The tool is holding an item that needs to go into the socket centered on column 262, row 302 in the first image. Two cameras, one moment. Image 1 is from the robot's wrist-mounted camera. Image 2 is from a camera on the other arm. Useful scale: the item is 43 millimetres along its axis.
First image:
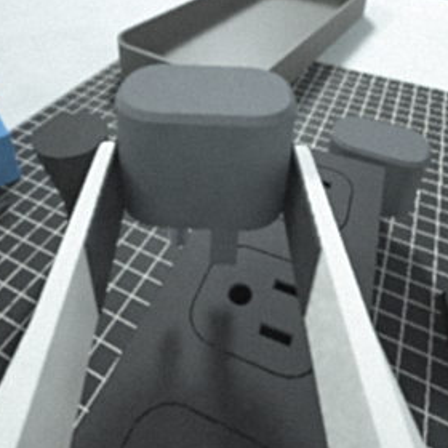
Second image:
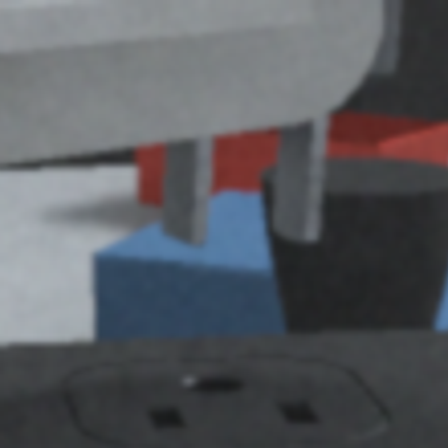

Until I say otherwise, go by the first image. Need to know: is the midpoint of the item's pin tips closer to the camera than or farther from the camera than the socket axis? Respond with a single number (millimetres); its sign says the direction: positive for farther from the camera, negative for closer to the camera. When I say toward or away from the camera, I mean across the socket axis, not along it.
6.6

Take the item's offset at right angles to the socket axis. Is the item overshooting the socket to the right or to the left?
left

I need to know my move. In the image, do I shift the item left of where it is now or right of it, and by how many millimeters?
Right of it, 16.0 mm

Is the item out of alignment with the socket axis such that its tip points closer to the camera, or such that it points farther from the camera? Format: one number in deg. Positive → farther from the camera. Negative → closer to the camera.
-4

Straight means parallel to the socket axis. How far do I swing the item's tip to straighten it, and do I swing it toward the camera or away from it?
4°, away from the camera

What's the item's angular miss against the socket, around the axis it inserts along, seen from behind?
21 degrees counterclockwise

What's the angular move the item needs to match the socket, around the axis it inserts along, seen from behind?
21 degrees clockwise
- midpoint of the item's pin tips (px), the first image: [202, 241]
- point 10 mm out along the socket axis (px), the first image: [265, 277]
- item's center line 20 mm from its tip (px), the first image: [204, 178]
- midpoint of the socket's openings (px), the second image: [222, 399]
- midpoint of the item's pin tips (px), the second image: [213, 230]
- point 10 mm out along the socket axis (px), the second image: [222, 291]
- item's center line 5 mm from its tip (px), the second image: [217, 176]
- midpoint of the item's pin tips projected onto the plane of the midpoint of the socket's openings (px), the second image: [214, 355]
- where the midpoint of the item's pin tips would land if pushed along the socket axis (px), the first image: [201, 272]
